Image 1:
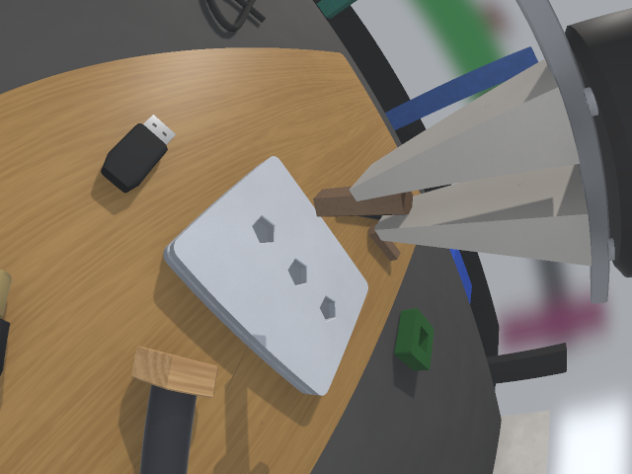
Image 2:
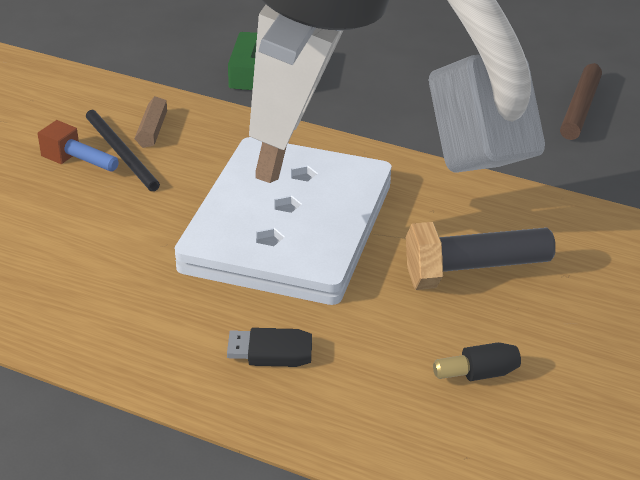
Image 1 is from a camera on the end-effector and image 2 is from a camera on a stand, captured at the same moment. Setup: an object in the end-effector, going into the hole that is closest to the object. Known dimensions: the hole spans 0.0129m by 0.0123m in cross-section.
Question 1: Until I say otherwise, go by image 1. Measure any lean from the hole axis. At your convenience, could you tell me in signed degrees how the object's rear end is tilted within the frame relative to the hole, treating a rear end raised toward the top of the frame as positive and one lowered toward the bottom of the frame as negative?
-16°
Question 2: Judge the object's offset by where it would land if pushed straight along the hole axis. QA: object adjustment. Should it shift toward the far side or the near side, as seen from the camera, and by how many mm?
Near side, 1.2 mm
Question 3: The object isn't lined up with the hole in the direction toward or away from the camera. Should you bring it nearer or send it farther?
Nearer
